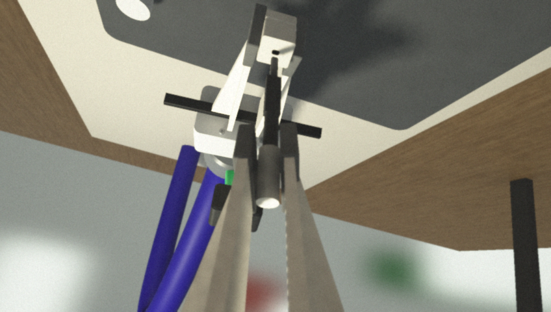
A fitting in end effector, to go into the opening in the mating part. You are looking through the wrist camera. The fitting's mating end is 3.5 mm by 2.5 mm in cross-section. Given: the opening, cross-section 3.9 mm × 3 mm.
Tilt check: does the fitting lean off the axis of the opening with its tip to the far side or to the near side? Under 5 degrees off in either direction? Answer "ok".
ok
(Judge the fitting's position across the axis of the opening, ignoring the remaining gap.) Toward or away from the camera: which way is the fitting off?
Away from the camera
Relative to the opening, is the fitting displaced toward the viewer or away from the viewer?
Away from the viewer
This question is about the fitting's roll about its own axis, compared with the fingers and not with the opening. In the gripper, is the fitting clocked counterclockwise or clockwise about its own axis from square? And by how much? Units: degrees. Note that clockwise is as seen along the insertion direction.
Can't tell exactly from this view: somewhere between 32 degrees clockwise and 6 degrees counterclockwise. A closer look or another angle would help.
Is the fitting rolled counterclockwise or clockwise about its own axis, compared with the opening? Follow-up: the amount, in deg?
Hard to tell from this view: somewhere between 5 degrees clockwise and 33 degrees counterclockwise. A closer look or another angle would help.
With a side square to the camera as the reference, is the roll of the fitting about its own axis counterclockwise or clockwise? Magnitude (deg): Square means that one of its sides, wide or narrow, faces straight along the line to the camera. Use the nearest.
Unclear from this view: probably between 29 degrees clockwise and 10 degrees counterclockwise. I'd look again from closer, or from another side.
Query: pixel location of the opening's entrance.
(275, 52)
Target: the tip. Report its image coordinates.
(274, 58)
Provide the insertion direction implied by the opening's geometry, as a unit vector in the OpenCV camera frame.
[0.06, -0.80, 0.60]
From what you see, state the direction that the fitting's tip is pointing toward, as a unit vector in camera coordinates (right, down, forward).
[0.03, -0.81, 0.58]
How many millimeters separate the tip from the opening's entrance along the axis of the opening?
3.4 mm
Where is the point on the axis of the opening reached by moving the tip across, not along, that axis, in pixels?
(275, 57)
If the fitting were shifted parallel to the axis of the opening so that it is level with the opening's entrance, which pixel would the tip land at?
(275, 54)
